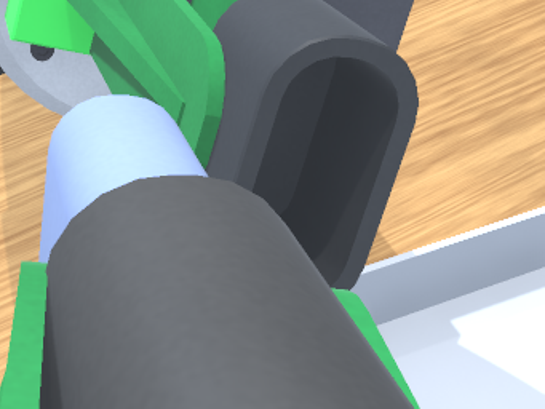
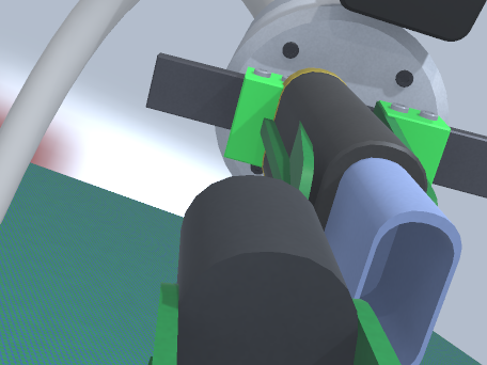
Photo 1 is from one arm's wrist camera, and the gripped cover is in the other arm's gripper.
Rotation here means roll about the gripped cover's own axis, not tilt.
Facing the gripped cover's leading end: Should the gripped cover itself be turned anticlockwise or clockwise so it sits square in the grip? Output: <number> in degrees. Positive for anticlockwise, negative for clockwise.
+1

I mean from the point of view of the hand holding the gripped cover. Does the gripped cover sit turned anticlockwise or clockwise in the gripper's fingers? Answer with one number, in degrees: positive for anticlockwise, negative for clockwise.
+1

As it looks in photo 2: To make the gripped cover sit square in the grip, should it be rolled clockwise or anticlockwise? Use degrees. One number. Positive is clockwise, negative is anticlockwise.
+1

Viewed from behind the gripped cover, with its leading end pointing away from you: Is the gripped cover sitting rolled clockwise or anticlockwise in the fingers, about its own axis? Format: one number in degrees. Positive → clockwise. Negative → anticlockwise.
-1
